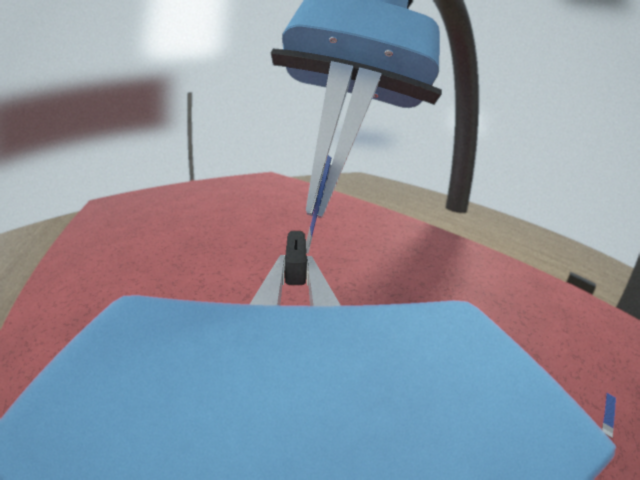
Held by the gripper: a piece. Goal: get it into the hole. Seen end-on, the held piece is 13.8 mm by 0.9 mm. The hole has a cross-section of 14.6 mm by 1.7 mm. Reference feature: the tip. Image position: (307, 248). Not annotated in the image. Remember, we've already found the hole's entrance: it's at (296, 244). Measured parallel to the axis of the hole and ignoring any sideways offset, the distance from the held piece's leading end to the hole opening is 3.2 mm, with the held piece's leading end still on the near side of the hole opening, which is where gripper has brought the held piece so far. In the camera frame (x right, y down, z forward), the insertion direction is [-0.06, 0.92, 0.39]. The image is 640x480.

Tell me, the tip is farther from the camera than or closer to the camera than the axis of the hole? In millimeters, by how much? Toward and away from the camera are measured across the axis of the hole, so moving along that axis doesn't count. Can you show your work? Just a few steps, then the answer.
Tip at (307, 248), hole at (296, 244)
Gap along the axis ≈ 3.2 mm
Pushed straight in, it lands at (306, 253)
Its miss has a component of 8.8 px closer to the camera
Scale that way ≈ 0.75 px/mm
Offset = 8.8 / 0.75 = 11.7 mm
So: 11.7 mm closer
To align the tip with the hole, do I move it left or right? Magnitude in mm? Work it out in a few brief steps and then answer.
Tip at (307, 248), hole at (296, 244)
Gap along the axis ≈ 3.2 mm
Pushed straight in, it lands at (306, 253)
Its miss has a component of 10.8 px right
Scale that way ≈ 1.76 px/mm
Offset = 10.8 / 1.76 = 6.1 mm
So: 6.1 mm left
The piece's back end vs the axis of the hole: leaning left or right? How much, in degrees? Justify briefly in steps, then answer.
Tip at (307, 248)
50 mm back along its center line: (329, 157)
If it were straight, that would be at (311, 154)
The difference has a component of 18.4 px right
At about 2.04 px/mm, that's 18.4 / 2.04 = 9.0 mm
Its back end leans asin(9.0 / 50) = 10° that way, so its tip points left
So: 10° right
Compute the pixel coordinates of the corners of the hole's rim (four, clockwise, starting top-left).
(294, 239), (297, 239), (297, 249), (294, 249)
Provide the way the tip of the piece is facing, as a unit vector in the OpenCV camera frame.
[-0.24, 0.90, 0.36]
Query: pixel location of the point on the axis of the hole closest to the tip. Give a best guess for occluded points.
(296, 239)
